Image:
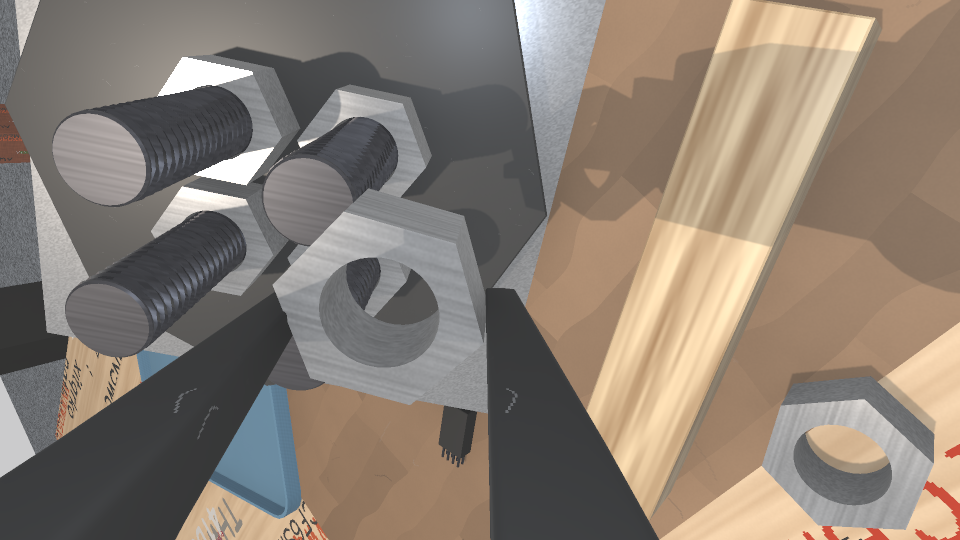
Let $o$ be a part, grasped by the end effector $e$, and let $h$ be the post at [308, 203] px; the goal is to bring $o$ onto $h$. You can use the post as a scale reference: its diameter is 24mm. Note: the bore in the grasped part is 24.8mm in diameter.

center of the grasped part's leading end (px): (397, 277)
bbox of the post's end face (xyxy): [263, 158, 353, 245]
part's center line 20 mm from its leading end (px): (379, 313)
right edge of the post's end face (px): (353, 203)
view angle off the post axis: 23.6 deg
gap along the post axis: 9 mm
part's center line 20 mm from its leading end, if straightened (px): (382, 316)
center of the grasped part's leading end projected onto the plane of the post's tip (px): (403, 264)
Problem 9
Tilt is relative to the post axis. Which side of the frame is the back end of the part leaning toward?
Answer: Left
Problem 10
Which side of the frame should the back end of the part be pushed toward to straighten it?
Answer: Right
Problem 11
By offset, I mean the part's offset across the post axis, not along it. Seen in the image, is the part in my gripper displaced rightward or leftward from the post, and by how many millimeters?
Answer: Rightward, 22 mm
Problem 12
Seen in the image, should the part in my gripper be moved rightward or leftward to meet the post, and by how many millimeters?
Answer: Leftward, 22 mm
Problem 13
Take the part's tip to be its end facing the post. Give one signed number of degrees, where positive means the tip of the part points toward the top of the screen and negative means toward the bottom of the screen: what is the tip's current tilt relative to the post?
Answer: -1.5
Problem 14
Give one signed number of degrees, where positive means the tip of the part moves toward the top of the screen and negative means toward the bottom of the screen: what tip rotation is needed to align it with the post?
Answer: 1.5
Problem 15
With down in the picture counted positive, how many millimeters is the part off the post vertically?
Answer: 16 mm
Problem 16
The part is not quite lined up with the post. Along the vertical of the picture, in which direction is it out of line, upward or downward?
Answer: Downward
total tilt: 2.5 deg
